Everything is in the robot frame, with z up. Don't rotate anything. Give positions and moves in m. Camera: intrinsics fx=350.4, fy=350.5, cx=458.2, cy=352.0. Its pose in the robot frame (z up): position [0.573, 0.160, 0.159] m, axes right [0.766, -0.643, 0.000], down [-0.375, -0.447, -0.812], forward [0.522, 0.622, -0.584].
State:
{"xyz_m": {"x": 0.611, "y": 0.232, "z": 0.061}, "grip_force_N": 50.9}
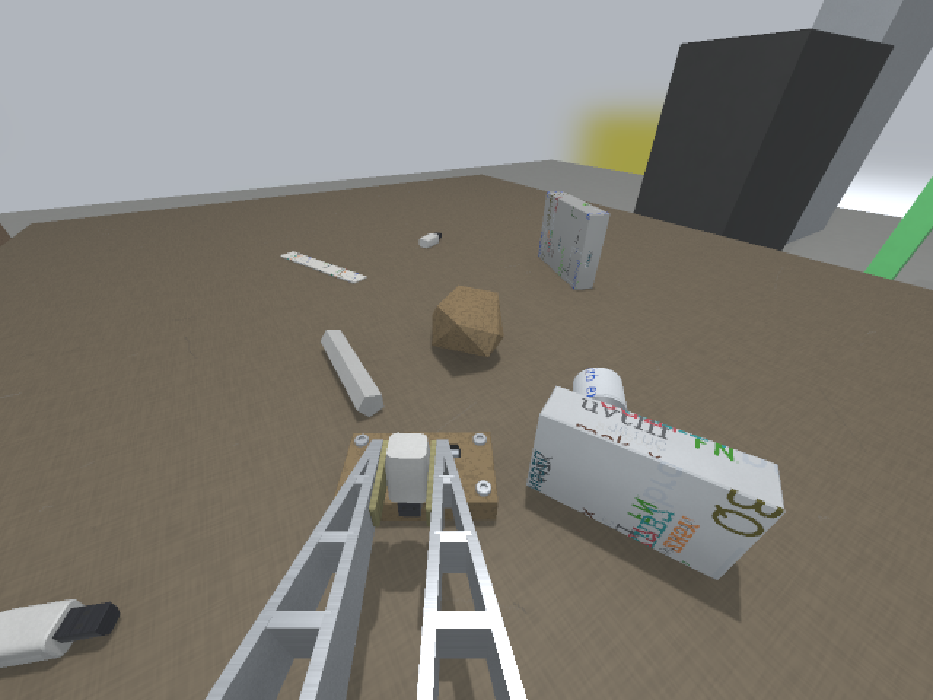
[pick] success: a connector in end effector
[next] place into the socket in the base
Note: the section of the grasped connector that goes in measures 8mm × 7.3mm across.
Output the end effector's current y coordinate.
0.232 m
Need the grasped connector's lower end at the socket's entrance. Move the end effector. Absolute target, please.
{"x": 0.642, "y": 0.247, "z": 0.053}
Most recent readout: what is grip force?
50.9 N
